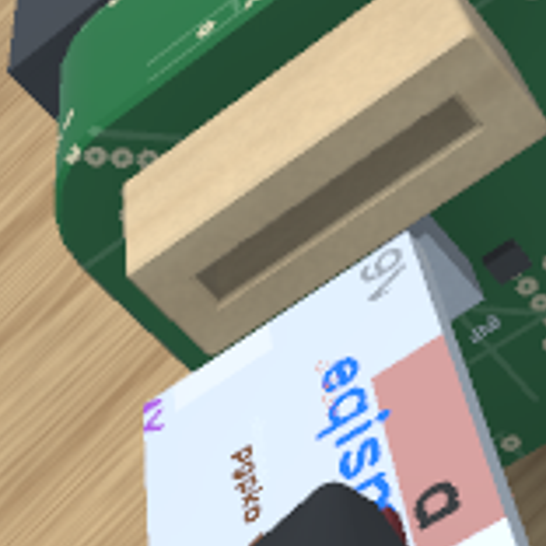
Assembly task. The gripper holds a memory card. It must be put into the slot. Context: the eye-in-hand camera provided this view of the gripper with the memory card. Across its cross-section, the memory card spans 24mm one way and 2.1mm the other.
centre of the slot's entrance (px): (332, 206)
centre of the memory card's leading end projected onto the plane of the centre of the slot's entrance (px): (262, 243)
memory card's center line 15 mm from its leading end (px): (303, 470)
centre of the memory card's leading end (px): (278, 328)
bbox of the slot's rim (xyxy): [195, 99, 478, 303]
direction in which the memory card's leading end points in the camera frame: [-0.02, -0.53, 0.85]
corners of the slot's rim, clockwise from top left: (195, 279), (455, 99), (478, 127), (219, 303)

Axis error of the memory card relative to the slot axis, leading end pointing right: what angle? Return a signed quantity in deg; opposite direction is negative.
0

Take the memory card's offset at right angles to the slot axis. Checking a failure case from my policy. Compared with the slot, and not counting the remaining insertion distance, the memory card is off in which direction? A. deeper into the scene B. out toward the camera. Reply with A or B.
A

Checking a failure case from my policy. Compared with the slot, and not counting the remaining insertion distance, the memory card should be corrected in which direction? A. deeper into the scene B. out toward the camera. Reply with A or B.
B
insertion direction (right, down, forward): [-0.02, -0.53, 0.85]
